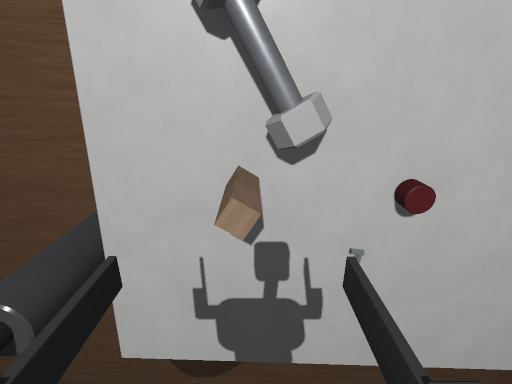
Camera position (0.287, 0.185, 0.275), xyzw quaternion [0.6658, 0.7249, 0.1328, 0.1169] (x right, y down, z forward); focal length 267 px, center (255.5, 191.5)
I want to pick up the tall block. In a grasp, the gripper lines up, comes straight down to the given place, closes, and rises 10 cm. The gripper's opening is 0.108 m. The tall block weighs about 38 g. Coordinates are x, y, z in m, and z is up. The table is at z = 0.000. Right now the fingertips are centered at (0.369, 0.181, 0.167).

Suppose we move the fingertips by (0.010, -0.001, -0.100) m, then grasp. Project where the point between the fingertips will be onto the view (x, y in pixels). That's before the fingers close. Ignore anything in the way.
(239, 206)

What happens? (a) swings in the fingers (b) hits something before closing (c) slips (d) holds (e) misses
d

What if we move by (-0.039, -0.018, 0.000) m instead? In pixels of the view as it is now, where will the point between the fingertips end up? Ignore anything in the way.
(195, 192)

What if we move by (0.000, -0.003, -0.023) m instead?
(230, 244)
